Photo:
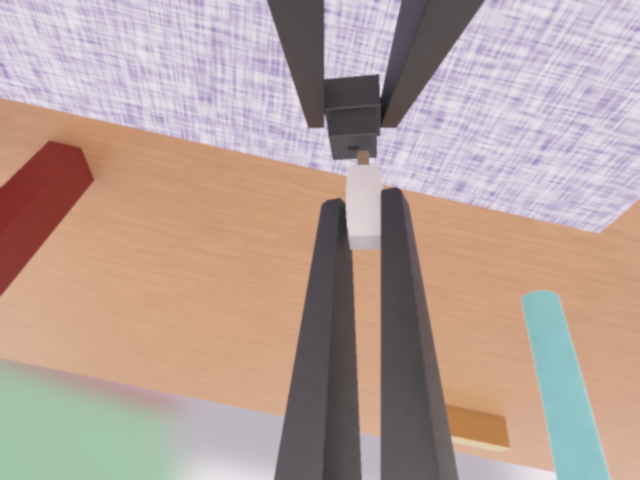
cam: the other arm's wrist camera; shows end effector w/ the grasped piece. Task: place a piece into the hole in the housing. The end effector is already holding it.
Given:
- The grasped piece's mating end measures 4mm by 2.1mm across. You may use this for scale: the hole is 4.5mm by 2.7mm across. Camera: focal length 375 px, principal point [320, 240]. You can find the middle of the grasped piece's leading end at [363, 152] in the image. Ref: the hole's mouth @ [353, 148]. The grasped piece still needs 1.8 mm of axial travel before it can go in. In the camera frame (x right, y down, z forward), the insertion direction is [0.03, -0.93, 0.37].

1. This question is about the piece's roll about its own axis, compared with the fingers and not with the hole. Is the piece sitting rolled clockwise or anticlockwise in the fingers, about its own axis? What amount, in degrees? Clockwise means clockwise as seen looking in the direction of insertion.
Can't tell exactly from this view: somewhere between 33° clockwise and 1° anticlockwise. A closer look or another angle would help.
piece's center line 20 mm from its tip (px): [364, 200]
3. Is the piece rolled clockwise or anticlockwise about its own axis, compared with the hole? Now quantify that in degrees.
Can't tell exactly from this view: somewhere between 11° clockwise and 23° anticlockwise. A closer look or another angle would help.
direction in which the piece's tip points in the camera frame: [0.04, -0.87, 0.49]
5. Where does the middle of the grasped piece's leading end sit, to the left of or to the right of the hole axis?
right
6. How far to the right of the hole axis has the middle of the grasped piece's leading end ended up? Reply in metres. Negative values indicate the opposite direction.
0.0034
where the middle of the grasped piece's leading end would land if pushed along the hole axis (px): [363, 148]
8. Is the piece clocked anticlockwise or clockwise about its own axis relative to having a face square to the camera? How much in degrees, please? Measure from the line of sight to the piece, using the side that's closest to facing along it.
Unclear from this view: somewhere between 20° clockwise and 15° anticlockwise. A closer look or another angle would help.
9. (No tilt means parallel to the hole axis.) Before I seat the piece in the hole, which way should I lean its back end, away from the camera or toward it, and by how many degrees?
Away from the camera, by 8 degrees.
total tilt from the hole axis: 8°
